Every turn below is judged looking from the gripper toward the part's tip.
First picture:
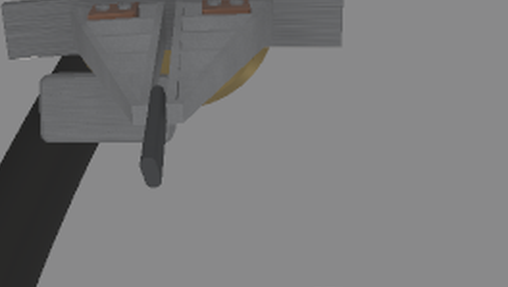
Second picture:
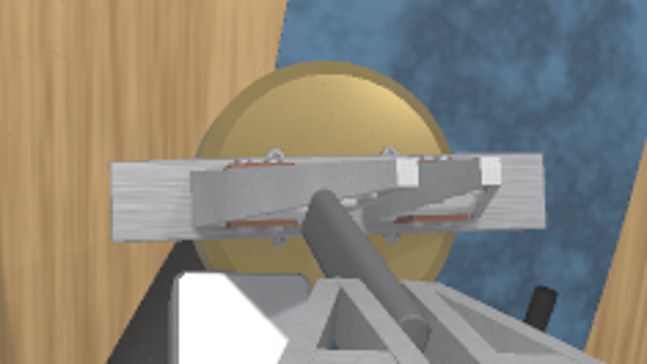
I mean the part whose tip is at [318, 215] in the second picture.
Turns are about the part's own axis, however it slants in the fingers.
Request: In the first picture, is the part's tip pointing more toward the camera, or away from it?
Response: Toward

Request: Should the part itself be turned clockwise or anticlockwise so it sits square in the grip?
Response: Anticlockwise

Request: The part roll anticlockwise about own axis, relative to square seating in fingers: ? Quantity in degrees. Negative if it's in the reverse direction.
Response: -13
